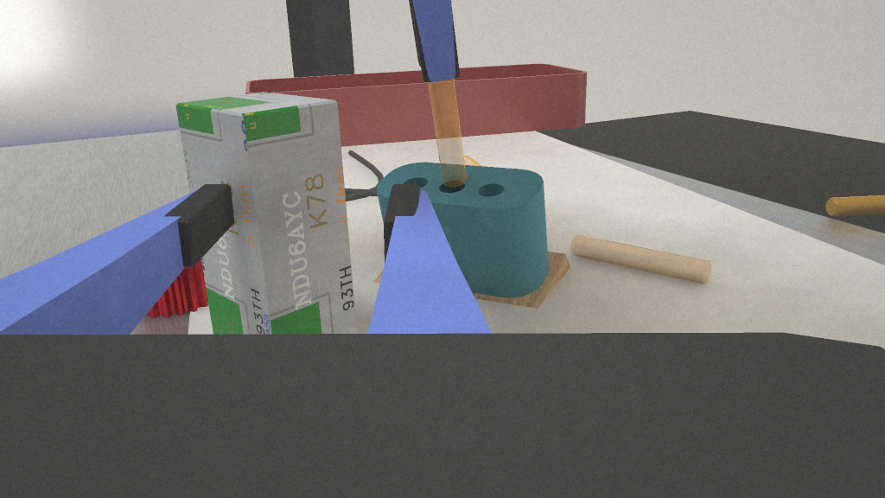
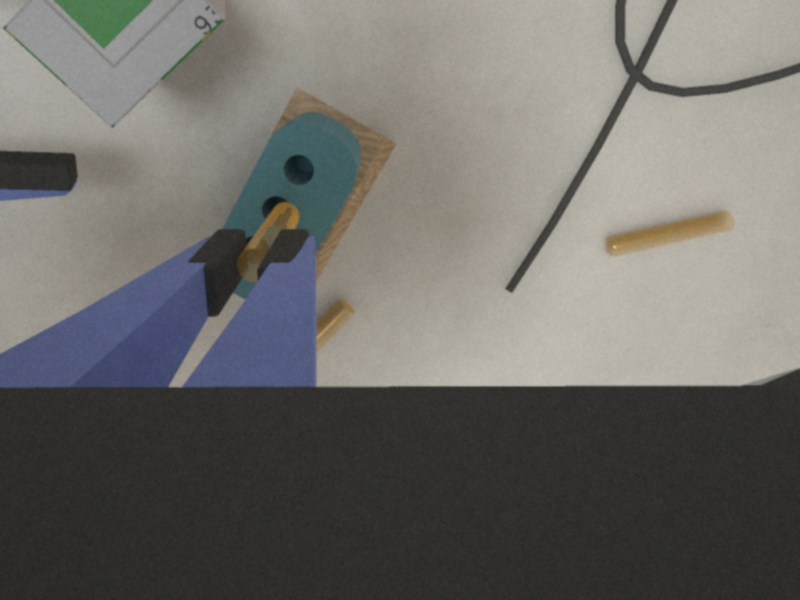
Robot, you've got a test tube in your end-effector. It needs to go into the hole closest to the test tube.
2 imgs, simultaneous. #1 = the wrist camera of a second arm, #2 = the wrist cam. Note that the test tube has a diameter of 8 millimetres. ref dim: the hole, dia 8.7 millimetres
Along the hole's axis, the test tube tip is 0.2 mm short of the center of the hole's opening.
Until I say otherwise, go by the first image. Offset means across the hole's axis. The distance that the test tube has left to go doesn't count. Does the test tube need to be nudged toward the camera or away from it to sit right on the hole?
Toward it
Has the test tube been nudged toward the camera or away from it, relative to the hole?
Away from it
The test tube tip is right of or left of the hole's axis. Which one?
right
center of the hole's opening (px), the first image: (452, 186)
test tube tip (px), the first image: (454, 182)
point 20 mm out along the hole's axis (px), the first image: (444, 130)
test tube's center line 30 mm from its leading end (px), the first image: (443, 96)
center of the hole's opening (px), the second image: (276, 210)
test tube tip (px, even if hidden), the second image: (286, 215)
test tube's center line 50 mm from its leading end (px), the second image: (255, 265)
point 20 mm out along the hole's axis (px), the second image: (265, 227)
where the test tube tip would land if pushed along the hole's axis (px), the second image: (286, 215)
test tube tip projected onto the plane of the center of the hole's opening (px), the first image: (454, 182)
